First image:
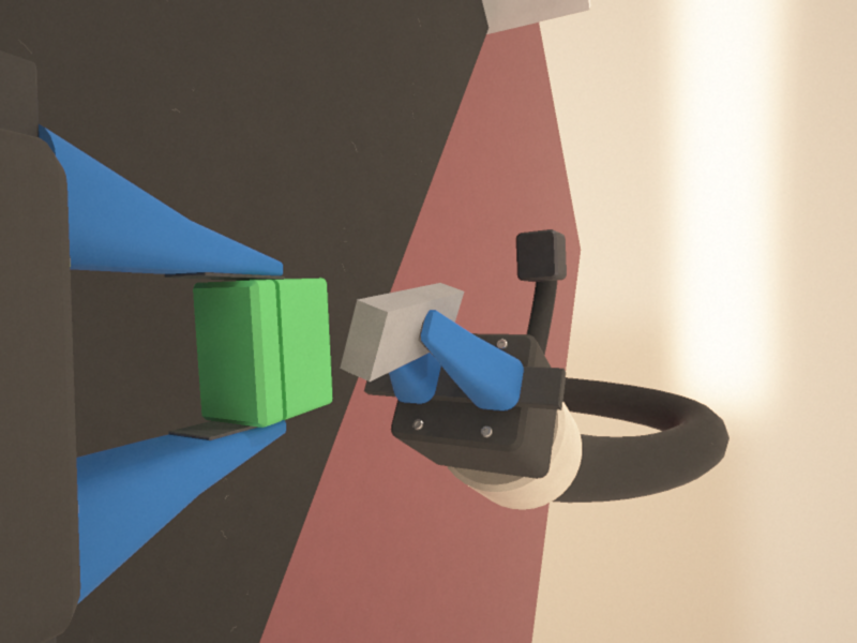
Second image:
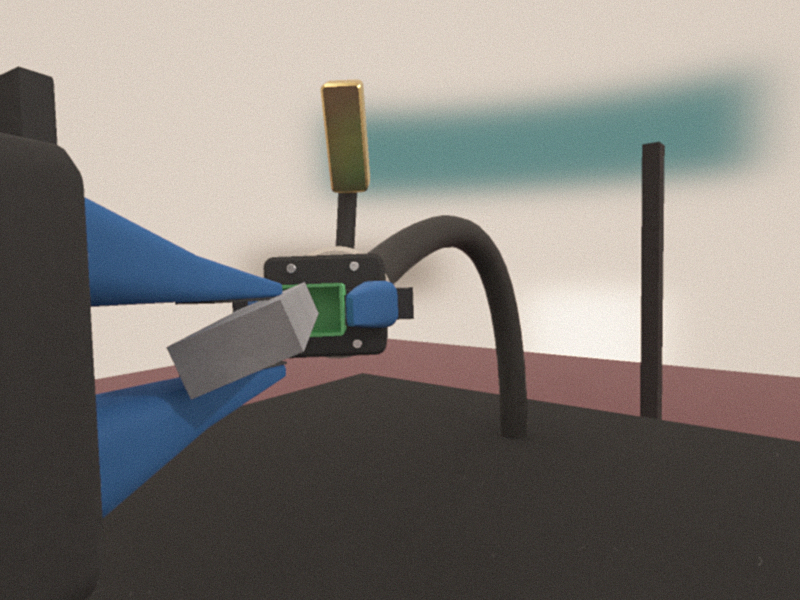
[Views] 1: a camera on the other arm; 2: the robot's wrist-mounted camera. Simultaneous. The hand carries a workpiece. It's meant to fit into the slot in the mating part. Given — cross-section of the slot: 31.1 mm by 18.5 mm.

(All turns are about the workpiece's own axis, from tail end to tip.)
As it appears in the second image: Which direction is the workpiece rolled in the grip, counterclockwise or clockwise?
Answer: Counterclockwise
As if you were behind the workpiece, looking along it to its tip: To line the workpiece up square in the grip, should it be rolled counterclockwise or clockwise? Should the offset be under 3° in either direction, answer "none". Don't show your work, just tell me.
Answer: Clockwise
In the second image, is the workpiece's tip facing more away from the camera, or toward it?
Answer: Away
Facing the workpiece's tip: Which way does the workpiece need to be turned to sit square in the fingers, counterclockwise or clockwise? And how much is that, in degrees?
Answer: Counterclockwise, 21°
